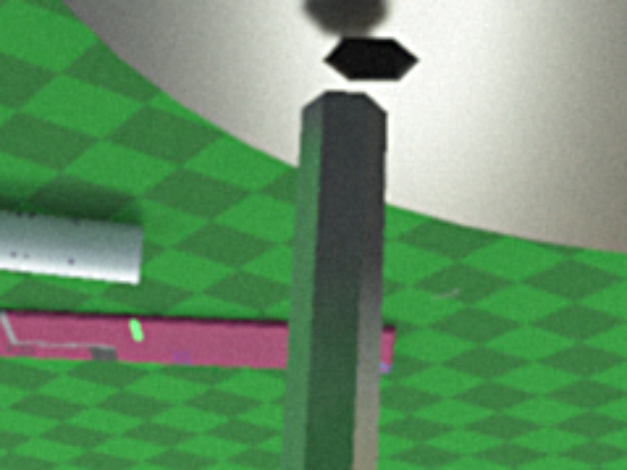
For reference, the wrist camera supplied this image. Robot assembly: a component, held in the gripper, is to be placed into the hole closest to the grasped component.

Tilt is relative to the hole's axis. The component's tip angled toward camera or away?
toward
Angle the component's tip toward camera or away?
away
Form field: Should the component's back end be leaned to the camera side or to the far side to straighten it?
The back end should be leaned 2° to the camera side.
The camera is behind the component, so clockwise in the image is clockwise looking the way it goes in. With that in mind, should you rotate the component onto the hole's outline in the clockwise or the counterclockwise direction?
Rotate it in the counterclockwise direction.
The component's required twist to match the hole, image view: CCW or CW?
CCW
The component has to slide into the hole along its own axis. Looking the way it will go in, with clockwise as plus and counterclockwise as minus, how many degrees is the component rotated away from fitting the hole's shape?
+6°
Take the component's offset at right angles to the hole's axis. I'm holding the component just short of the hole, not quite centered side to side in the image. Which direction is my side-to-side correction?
Rightward.
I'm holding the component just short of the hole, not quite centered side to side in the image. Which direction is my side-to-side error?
Leftward.
